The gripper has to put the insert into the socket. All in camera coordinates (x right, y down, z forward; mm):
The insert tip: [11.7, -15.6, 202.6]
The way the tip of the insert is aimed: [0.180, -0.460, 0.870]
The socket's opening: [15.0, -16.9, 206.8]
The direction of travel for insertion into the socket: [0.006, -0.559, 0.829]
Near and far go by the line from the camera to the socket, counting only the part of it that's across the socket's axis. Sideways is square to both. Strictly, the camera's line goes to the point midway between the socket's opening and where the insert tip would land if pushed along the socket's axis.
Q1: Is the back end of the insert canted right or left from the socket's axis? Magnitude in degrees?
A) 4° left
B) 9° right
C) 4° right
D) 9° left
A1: D

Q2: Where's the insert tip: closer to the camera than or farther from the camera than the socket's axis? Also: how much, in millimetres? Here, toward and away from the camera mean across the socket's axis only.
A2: Closer, 1.7 mm

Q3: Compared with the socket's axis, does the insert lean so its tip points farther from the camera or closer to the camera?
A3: Farther

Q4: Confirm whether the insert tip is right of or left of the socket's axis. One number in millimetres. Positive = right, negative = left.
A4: -3.0
